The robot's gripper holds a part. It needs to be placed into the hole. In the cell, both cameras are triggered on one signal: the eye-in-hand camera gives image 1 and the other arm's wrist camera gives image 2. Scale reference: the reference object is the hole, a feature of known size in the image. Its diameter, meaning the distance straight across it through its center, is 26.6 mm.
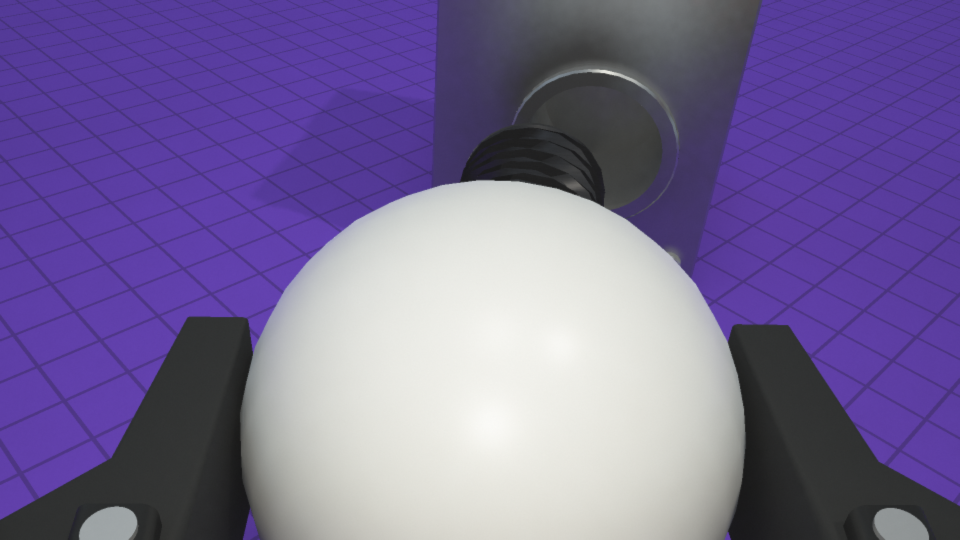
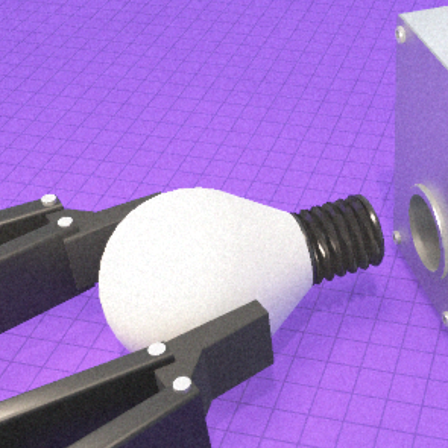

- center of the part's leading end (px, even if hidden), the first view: (532, 185)
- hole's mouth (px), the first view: (591, 151)
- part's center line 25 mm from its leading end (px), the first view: (519, 263)
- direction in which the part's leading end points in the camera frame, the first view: [0.13, -0.56, 0.82]
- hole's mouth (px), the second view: (423, 232)
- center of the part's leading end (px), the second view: (369, 229)
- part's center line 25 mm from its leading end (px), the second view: (300, 249)
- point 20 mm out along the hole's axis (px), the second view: (368, 246)
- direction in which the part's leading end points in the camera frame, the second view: [0.90, -0.27, 0.34]
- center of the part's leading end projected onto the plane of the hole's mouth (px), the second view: (413, 218)
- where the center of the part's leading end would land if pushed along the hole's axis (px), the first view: (546, 146)
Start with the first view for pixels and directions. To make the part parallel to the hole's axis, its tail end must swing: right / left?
left
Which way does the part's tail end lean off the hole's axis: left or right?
right
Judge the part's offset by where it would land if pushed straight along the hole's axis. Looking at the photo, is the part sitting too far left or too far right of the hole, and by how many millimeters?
Too far left, 9 mm
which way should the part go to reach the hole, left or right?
right
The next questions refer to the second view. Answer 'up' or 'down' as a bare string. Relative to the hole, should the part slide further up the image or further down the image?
down
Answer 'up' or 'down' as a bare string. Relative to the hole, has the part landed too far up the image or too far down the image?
up
